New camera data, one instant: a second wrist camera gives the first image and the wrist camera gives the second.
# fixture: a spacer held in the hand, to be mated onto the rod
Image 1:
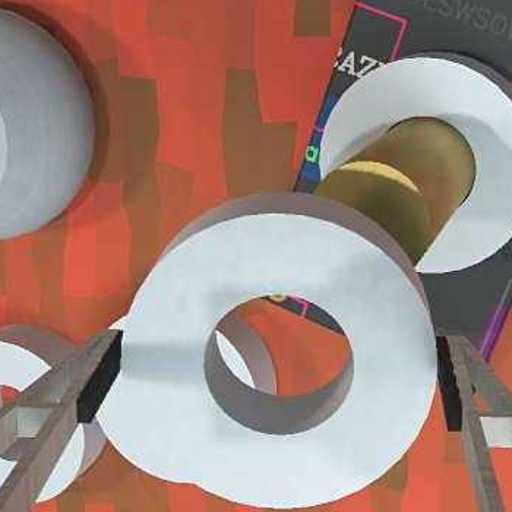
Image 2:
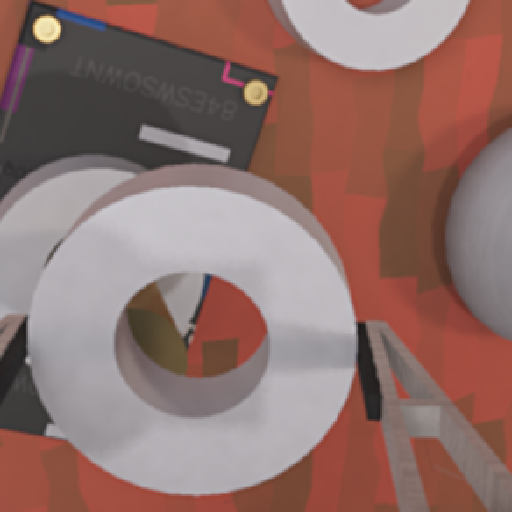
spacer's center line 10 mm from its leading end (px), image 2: (194, 334)
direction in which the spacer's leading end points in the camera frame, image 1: [0.01, -0.22, 0.98]
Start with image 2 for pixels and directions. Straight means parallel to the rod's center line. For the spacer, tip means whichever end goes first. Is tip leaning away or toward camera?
away
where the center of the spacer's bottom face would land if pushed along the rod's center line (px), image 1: (313, 301)
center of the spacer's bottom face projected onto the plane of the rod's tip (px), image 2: (180, 278)
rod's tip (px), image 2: (125, 367)
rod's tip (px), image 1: (368, 223)
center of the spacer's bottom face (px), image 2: (198, 311)
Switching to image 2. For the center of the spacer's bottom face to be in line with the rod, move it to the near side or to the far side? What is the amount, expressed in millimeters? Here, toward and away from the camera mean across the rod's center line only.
far side, 12.5 mm
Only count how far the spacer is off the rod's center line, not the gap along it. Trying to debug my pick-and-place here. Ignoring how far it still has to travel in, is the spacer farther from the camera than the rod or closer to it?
Closer
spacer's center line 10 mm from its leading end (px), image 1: (281, 354)
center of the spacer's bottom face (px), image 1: (285, 332)
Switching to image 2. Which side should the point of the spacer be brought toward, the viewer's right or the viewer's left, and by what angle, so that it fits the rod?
The viewer's left, 15°
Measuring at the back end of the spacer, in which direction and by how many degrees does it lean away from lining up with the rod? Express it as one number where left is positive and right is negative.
+15°
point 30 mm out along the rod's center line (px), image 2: (150, 445)
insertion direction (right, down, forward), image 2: [-0.26, -0.21, 0.94]
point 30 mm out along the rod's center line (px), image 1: (320, 271)
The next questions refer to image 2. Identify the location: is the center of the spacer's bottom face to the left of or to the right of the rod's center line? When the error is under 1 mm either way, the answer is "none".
right
